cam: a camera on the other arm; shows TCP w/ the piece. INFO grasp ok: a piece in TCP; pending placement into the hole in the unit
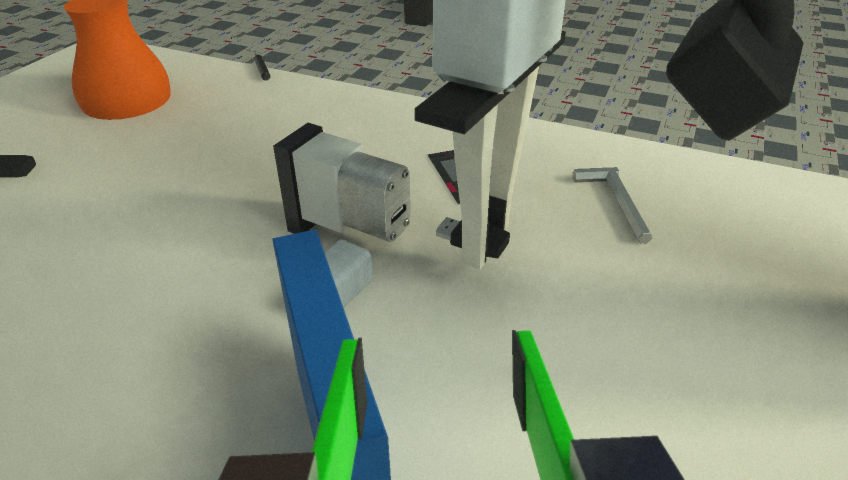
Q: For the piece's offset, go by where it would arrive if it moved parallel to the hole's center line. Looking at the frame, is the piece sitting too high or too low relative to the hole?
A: Too high
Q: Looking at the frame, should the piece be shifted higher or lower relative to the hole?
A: Lower
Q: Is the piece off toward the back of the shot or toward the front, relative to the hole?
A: Toward the back
